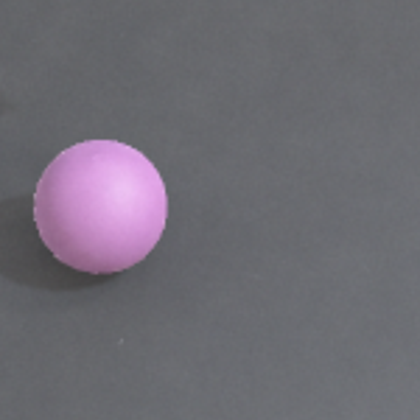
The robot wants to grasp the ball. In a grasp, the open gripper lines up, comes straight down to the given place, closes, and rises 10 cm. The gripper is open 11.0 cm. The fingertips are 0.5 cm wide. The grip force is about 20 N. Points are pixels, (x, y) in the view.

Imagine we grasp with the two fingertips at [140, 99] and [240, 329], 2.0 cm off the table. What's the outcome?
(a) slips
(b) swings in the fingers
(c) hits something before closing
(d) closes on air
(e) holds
d
